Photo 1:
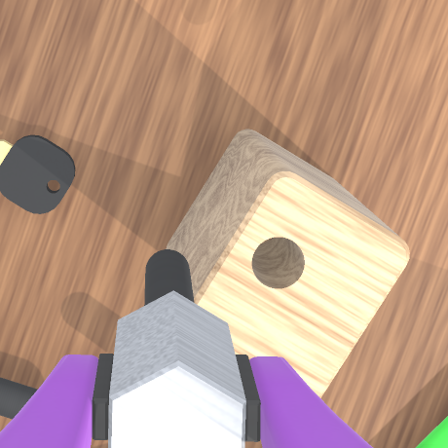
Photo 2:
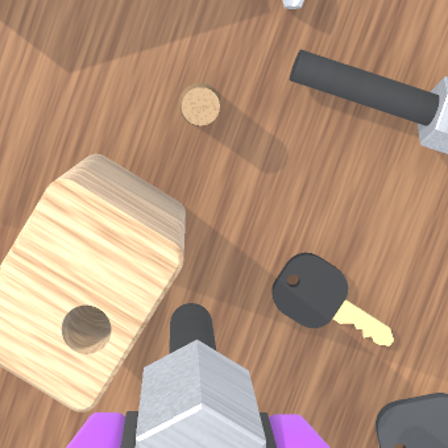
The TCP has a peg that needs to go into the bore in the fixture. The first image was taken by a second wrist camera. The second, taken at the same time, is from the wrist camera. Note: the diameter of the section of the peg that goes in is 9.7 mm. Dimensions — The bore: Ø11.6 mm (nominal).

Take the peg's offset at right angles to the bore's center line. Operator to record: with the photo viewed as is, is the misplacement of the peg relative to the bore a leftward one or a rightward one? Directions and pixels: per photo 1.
Leftward
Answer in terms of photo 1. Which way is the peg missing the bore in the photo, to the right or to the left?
It's missing it to the left.
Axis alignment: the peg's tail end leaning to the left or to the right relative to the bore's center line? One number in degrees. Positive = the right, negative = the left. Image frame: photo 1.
-1
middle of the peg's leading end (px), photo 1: (167, 271)
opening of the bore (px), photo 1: (278, 262)
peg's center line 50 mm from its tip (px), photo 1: (173, 372)
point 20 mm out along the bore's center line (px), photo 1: (295, 294)
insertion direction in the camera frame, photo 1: [0.00, -0.07, 1.00]
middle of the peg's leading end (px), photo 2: (191, 323)
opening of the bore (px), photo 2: (86, 329)
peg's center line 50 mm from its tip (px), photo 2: (196, 417)
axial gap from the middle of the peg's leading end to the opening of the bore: 0.02 cm
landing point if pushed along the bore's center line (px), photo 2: (191, 323)
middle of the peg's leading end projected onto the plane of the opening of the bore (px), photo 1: (167, 270)
